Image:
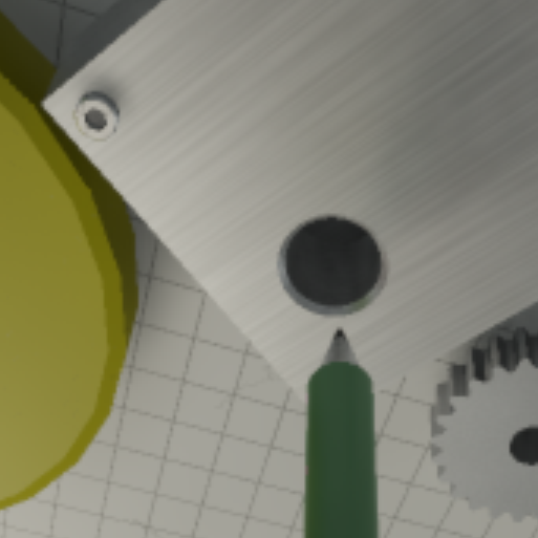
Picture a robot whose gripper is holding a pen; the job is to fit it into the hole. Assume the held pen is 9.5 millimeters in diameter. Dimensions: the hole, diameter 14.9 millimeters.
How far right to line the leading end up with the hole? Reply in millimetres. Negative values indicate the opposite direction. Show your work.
Leading end at [339, 330], hole at [332, 267]
Gap along the axis ≈ 10.1 mm
Pushed straight in, it lands at [342, 294]
Its miss has a component of 10.8 px right
Scale that way ≈ 6.46 px/mm
Offset = 10.8 / 6.46 = 1.7 mm
Final answer: -1.7
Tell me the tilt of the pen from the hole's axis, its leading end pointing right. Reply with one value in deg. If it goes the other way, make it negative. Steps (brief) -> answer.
Leading end at [339, 330]
30 mm back along its center line: [340, 461]
If it were straight, that would be at [332, 459]
The difference has a component of 8.6 px right
At about 7.5 px/mm, that's 8.6 / 7.5 = 1.1 mm
Its back end leans asin(1.1 / 30) = 2° that way, so its leading end points left
Final answer: -2
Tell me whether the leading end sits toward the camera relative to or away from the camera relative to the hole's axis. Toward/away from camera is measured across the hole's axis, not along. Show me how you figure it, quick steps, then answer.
Leading end at [339, 330], hole at [332, 267]
Gap along the axis ≈ 10.1 mm
Pushed straight in, it lands at [342, 294]
Its miss has a component of 26.0 px away from the camera
Scale that way ≈ 5.84 px/mm
Offset = 26.0 / 5.84 = 4.5 mm
Final answer: away
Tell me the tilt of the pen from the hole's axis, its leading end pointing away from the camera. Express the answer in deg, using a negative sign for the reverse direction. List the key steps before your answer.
If it were straight, the pen would be seen about 33° from end-on
It's seen about 34° from end-on
Its back end leans 34 - 33 = 1° away from the camera, so its leading end points toward the camera
Final answer: -1
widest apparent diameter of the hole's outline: 97 px
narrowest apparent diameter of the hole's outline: 88 px
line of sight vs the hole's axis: 30 deg
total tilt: 2 deg
